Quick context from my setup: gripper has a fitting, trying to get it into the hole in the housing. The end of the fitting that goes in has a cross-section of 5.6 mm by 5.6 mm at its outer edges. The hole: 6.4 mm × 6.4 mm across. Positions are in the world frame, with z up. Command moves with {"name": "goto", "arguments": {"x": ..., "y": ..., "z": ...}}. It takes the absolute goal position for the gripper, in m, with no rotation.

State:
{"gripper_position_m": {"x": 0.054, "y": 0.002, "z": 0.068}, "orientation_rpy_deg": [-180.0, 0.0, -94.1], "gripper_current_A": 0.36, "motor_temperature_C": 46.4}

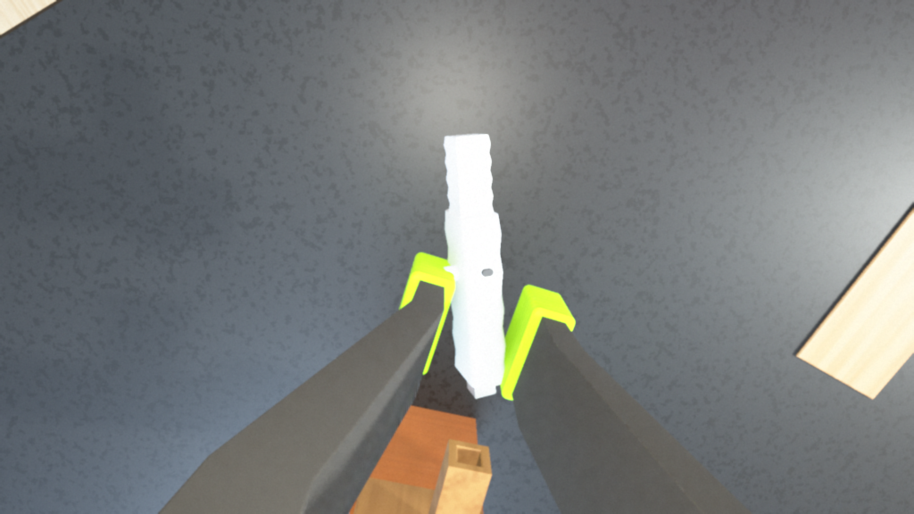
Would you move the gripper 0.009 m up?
{"name": "goto", "arguments": {"x": 0.054, "y": 0.002, "z": 0.077}}
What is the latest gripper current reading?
0.36 A
